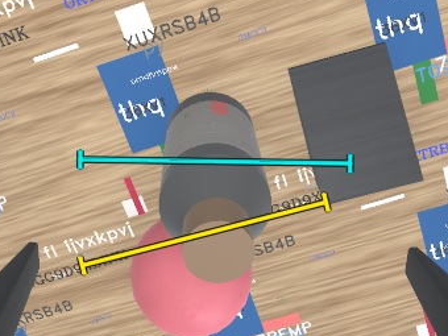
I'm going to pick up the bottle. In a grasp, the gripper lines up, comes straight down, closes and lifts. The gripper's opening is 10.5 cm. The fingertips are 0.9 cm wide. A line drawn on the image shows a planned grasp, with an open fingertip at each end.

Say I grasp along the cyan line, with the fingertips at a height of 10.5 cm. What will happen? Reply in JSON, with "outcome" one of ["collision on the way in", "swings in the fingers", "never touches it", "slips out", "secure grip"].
{"outcome": "never touches it"}
